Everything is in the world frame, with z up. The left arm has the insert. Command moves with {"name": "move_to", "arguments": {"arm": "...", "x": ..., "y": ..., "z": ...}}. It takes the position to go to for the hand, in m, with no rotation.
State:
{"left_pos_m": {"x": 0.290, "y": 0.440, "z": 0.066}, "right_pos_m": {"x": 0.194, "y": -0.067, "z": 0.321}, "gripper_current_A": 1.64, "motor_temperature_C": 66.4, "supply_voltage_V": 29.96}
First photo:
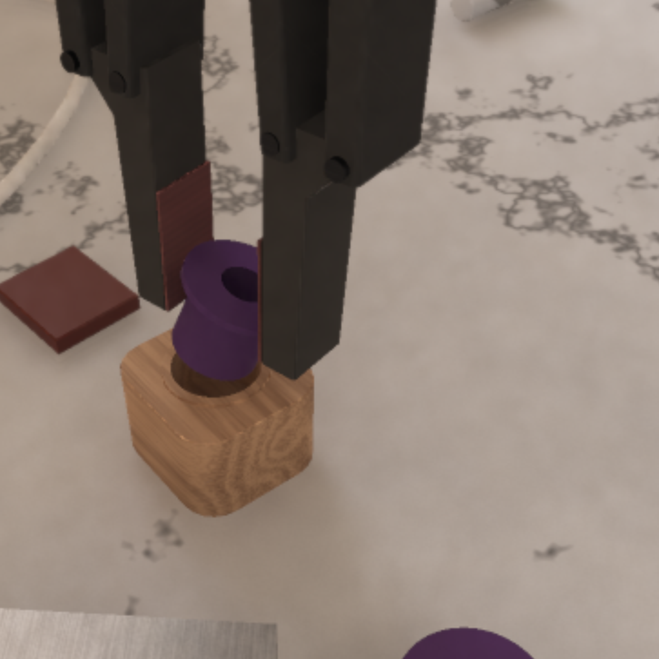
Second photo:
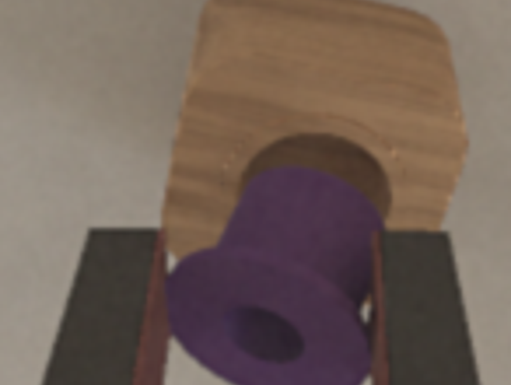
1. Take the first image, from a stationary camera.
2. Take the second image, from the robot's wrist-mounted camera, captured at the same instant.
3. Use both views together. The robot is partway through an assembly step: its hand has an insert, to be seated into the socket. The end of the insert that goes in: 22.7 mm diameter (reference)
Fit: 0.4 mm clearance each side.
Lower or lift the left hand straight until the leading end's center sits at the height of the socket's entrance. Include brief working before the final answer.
Now at {"x": 0.290, "y": 0.440, "z": 0.066}
Move by {"x": 0.000, "y": 0.000, "z": -0.007}
x: 0.290 + 0.000 = 0.290
y: 0.440 + 0.000 = 0.440
z: 0.066 - 0.007 = 0.059
So: {"name": "move_to", "arguments": {"arm": "left", "x": 0.290, "y": 0.440, "z": 0.059}}
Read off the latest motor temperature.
66.4 C
